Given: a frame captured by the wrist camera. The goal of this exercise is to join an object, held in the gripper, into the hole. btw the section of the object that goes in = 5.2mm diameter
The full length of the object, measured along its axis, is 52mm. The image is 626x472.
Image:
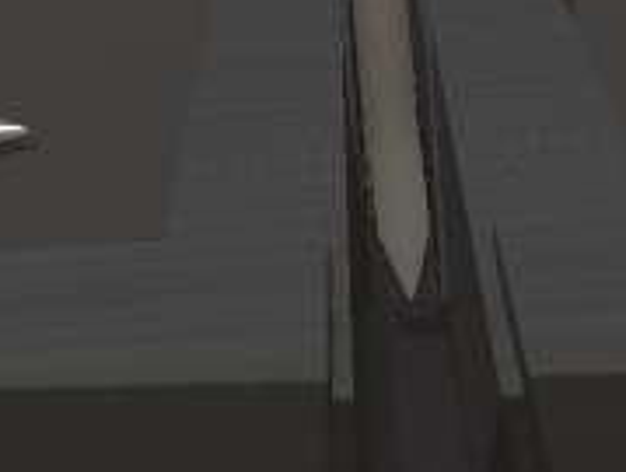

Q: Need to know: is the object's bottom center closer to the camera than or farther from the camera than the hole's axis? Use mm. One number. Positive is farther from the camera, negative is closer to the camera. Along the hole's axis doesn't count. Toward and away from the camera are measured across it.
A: 0.9

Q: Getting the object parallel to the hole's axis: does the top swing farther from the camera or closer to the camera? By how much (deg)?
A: 0°

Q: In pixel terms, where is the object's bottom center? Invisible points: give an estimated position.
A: (410, 296)

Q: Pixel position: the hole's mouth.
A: (424, 317)

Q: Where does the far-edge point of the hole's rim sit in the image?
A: (422, 300)

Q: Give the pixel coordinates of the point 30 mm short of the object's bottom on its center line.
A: (382, 29)

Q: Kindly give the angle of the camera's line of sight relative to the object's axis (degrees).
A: 58°

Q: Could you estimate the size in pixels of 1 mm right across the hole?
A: 9.6

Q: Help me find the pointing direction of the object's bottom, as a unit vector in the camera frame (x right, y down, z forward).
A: [0.11, 0.94, 0.31]

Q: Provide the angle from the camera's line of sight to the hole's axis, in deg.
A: 57°

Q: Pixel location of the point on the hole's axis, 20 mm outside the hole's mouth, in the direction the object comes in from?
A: (411, 143)

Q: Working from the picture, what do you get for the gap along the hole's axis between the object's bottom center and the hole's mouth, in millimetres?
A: 2.1 mm

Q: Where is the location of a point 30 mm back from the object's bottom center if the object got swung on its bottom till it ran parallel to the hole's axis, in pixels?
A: (391, 28)

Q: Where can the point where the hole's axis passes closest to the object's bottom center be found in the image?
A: (422, 300)

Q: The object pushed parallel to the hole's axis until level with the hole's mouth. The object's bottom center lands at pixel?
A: (412, 313)
